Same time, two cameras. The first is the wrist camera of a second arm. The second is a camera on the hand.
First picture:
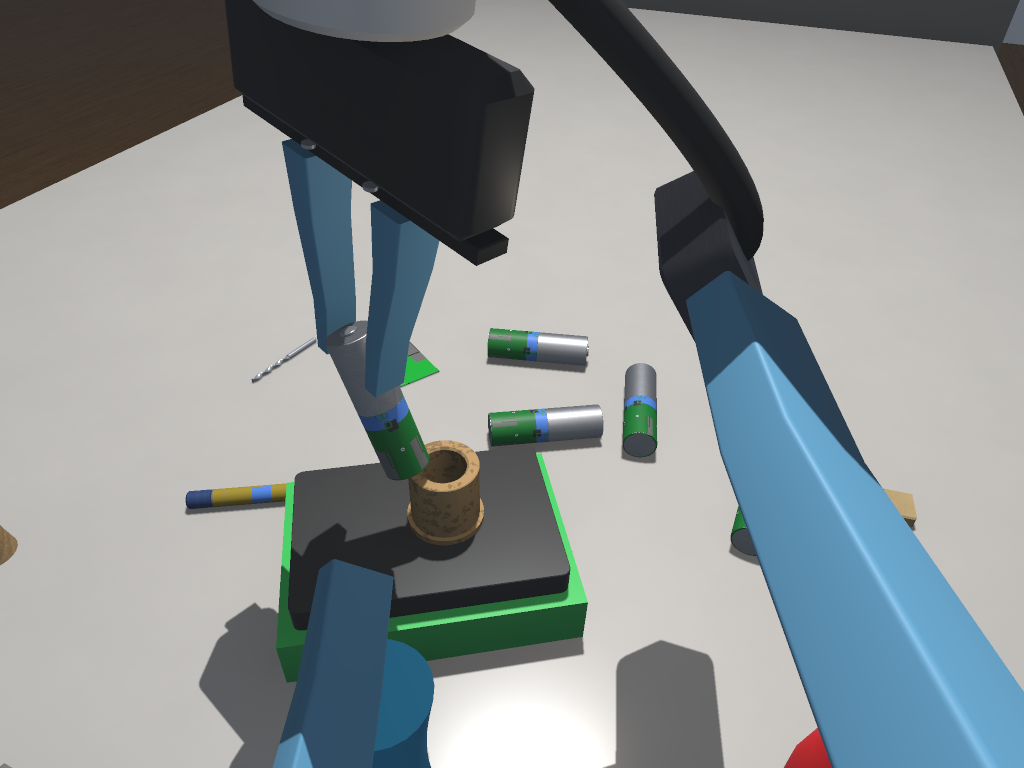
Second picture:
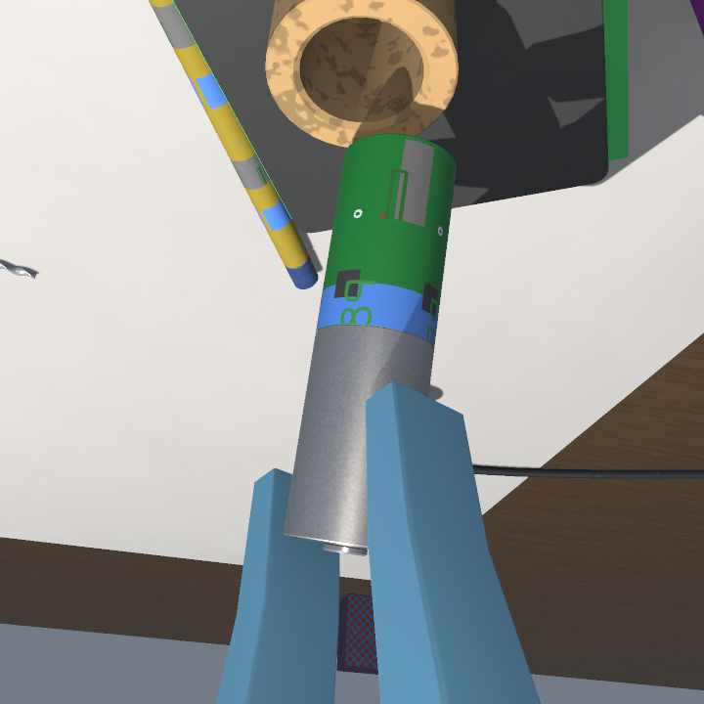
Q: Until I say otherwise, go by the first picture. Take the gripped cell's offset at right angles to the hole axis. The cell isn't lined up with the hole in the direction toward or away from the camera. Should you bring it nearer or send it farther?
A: Farther
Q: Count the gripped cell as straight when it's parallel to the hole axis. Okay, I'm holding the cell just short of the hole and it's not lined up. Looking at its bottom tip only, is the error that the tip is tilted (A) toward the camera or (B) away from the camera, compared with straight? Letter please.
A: A
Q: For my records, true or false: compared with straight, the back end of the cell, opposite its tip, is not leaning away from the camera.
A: False
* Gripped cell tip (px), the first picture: (407, 465)
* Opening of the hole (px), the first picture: (443, 464)
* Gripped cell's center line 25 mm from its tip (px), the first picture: (388, 421)
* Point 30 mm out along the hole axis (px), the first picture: (441, 416)
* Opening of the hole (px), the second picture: (361, 77)
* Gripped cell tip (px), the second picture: (400, 162)
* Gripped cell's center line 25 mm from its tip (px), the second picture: (382, 288)
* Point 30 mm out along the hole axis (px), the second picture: (354, 205)
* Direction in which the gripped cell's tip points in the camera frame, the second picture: [0.14, -0.96, 0.24]
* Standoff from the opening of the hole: 4.8 mm
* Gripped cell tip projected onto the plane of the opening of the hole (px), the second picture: (400, 143)
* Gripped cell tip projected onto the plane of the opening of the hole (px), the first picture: (408, 473)
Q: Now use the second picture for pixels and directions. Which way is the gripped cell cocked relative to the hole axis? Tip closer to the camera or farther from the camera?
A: Closer
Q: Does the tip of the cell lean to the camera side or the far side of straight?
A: It leans to the camera side, by 18°.
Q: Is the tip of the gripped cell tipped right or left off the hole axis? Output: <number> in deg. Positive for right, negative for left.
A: 6
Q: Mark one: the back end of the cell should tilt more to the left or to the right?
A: right
